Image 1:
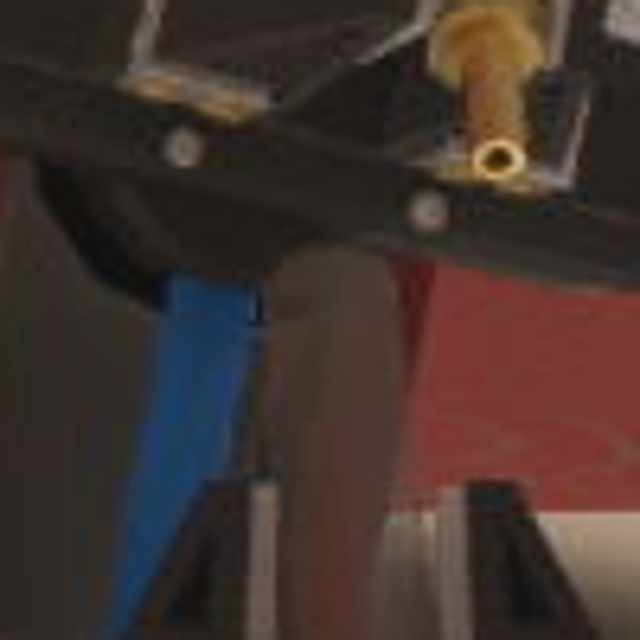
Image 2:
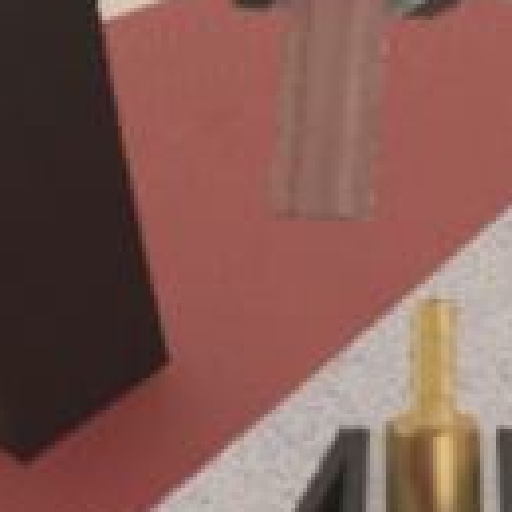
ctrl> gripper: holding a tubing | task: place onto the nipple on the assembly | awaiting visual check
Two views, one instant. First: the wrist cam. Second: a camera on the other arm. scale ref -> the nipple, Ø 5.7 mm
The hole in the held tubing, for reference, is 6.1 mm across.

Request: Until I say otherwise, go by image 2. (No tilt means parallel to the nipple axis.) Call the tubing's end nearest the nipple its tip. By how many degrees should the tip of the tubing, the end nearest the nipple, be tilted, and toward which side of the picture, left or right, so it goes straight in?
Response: 4° to the right

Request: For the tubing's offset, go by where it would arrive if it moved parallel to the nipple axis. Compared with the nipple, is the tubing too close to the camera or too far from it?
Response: Too close

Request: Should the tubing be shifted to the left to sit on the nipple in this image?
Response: No

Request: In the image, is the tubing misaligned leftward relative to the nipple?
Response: Yes

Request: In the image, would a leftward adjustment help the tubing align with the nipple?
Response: No
